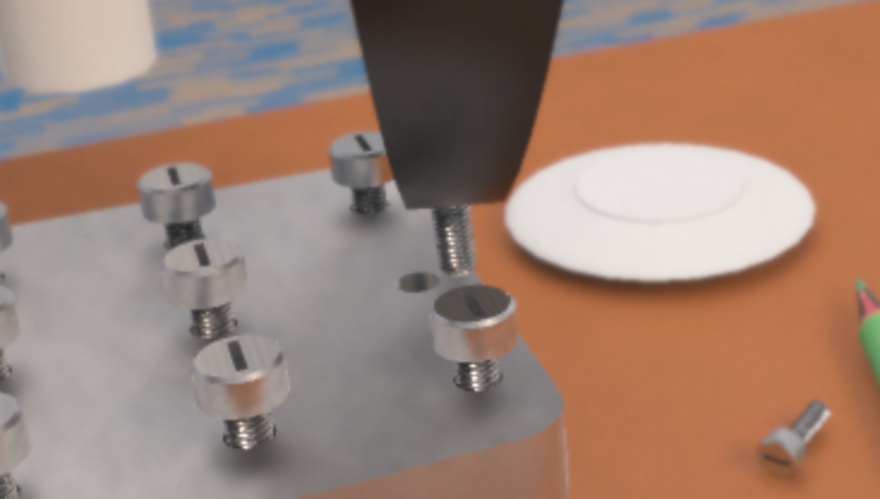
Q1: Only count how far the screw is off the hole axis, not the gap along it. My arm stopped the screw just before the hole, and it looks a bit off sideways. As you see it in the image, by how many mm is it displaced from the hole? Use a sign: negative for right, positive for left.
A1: -6 mm

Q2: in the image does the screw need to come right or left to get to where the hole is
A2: left

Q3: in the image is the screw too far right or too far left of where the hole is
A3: too far right
